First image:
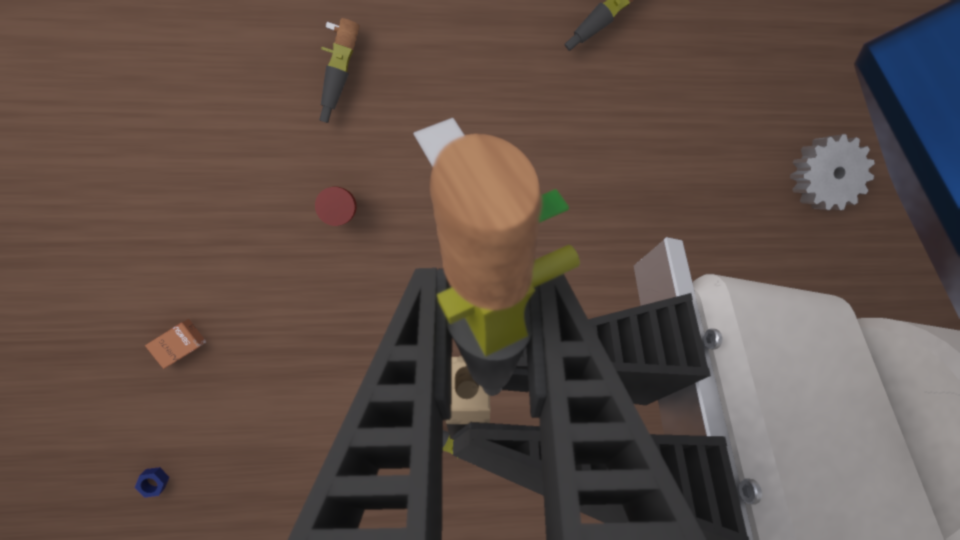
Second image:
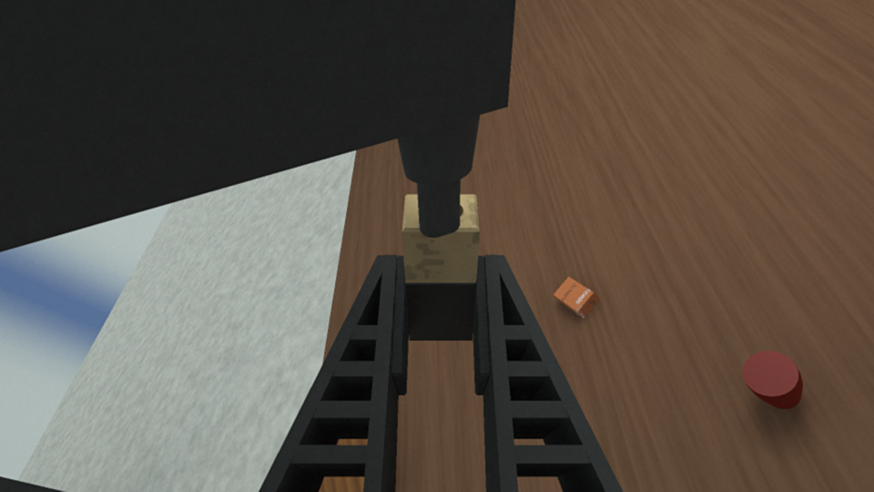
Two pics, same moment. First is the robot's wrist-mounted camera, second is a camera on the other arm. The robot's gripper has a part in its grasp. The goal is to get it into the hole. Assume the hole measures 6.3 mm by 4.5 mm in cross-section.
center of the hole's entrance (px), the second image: (440, 210)
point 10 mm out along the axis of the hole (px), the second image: (440, 146)
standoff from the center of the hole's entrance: 0.4 mm
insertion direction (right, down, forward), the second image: [0.00, 0.75, 0.66]
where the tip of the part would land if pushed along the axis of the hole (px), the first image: (490, 382)
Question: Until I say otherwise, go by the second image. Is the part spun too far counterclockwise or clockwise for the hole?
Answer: Counterclockwise
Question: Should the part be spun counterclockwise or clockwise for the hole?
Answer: Clockwise
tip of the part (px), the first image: (490, 381)
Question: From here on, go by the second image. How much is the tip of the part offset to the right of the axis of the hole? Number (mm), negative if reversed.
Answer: -0.1
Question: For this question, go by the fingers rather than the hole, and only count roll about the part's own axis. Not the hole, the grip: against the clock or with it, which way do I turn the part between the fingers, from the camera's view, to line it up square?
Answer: with
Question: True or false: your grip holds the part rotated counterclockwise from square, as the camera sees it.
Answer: True
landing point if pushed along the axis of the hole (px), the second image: (439, 230)
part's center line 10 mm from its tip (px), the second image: (438, 160)
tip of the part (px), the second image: (439, 227)
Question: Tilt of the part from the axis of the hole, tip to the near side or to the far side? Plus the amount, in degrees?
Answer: near side, 1°
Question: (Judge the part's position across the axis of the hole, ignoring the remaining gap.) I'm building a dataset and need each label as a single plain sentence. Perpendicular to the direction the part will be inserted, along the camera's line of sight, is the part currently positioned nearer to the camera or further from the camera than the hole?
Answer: It is positioned nearer to the camera.
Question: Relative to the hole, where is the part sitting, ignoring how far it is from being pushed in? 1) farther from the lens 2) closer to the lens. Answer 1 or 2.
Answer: 2
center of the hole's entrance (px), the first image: (466, 382)
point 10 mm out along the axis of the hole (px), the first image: (465, 364)
